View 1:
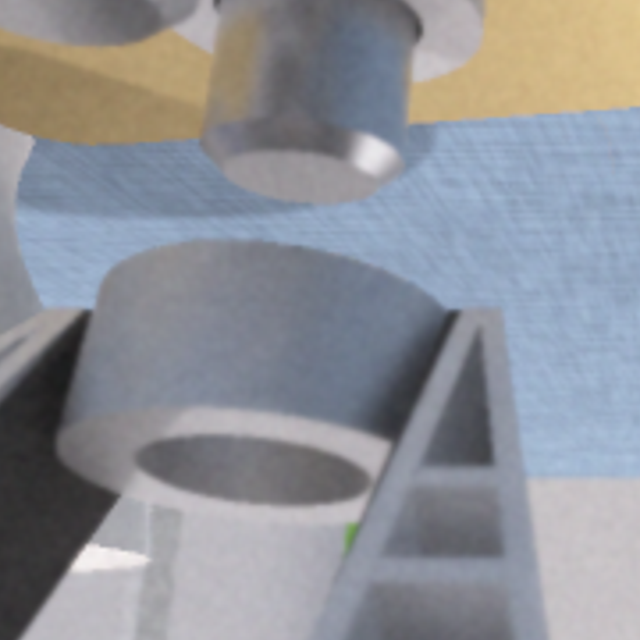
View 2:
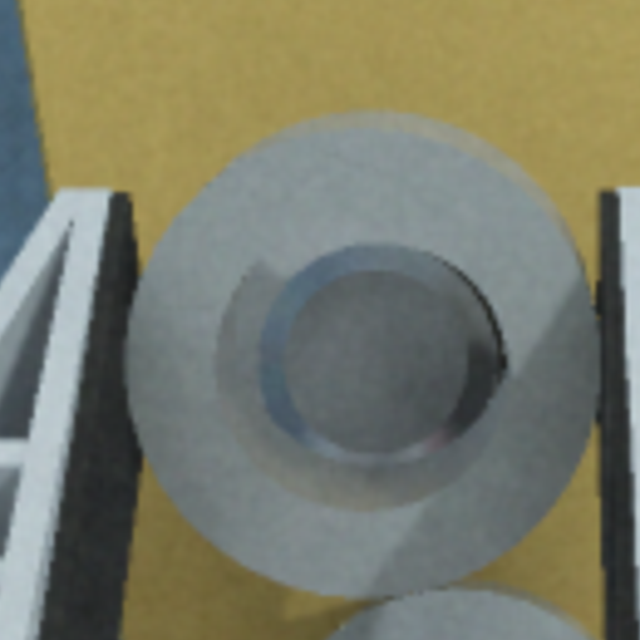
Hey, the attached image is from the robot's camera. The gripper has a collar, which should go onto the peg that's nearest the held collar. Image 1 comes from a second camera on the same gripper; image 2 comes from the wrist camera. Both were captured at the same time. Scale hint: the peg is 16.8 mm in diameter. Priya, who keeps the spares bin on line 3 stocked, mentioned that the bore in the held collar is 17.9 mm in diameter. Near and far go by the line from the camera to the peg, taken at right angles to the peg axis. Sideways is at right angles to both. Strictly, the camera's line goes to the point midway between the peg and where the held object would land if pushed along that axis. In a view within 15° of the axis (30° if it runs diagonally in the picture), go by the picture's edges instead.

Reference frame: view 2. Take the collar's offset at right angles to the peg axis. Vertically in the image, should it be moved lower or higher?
Lower

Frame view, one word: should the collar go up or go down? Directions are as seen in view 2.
down

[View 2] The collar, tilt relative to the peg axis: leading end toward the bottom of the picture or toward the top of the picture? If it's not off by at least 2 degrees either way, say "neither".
Up

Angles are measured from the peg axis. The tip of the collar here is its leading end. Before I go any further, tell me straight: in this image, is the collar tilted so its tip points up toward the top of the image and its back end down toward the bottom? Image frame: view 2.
Yes
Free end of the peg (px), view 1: [302, 178]
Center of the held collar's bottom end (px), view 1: [287, 319]
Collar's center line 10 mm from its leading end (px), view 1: [265, 432]
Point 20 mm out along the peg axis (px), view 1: [275, 408]
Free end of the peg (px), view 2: [375, 361]
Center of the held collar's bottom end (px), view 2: [374, 330]
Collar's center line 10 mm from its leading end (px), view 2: [366, 356]
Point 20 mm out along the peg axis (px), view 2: [357, 356]
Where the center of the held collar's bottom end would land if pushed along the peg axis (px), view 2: [383, 335]
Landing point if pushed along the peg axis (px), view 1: [302, 186]

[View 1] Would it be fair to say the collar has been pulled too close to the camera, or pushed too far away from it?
pushed

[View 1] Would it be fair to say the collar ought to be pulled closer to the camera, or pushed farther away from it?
pulled
